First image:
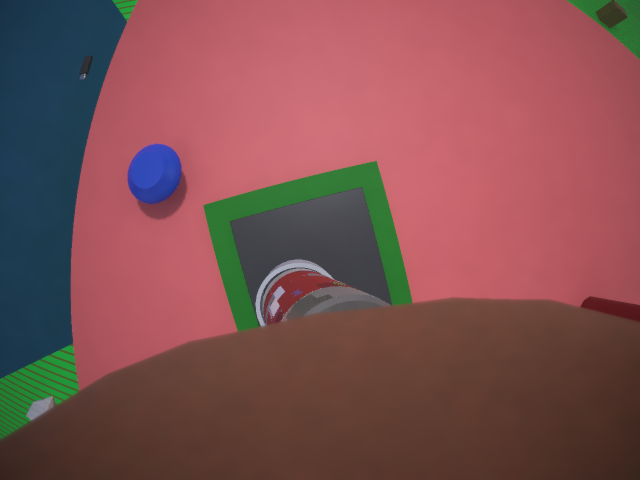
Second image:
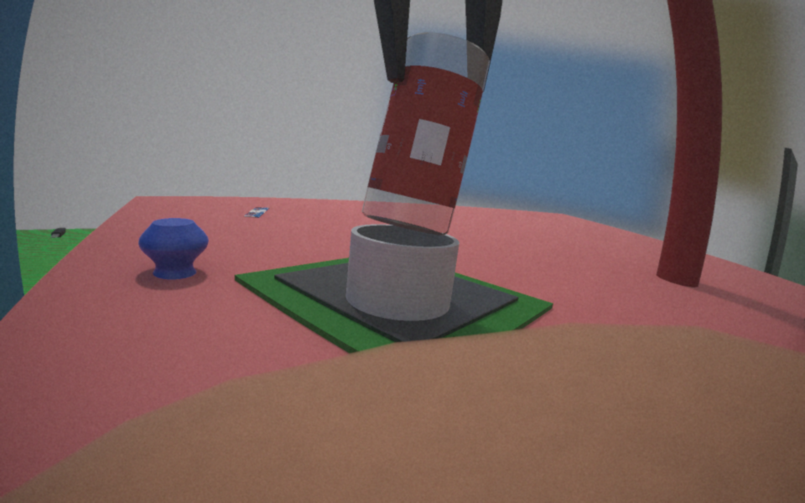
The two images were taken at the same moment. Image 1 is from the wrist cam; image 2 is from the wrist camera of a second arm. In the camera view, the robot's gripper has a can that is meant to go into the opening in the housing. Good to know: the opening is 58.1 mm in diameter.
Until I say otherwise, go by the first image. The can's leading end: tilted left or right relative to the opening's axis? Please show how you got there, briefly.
Leading end at [299, 305]
20 mm back along its center line: [304, 311]
If it were straight, that would be at [300, 311]
The difference has a component of 4.7 px right
At about 1.54 px/mm, that's 4.7 / 1.54 = 3.1 mm
Its rear end leans asin(3.1 / 20) = 9° that way, so its leading end points left
Answer: left
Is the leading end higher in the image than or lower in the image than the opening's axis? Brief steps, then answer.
Leading end at [299, 305], opening at [299, 306]
Gap along the axis ≈ 5.7 mm
Pushed straight in, it lands at [299, 303]
Its miss has a component of 2.9 px up in the image
Scale that way ≈ 1.33 px/mm
Offset = 2.9 / 1.33 = 2.2 mm
Answer: higher
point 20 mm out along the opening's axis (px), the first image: [300, 312]
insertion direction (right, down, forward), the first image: [-0.10, 0.00, 1.00]
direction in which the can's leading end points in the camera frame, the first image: [-0.25, 0.00, 0.97]
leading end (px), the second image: [404, 224]
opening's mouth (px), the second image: [405, 234]
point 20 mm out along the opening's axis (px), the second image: [409, 201]
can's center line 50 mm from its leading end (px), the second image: [424, 143]
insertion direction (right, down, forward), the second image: [-0.11, 0.97, 0.23]
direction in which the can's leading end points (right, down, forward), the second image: [-0.24, 0.96, 0.14]
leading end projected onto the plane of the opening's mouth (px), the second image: [403, 234]
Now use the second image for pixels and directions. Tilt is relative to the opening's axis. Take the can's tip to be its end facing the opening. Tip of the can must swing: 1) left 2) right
2
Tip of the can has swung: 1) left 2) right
1
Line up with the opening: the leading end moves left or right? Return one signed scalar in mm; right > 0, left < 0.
1.3
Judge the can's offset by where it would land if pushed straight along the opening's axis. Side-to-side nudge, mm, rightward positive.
1.3 mm
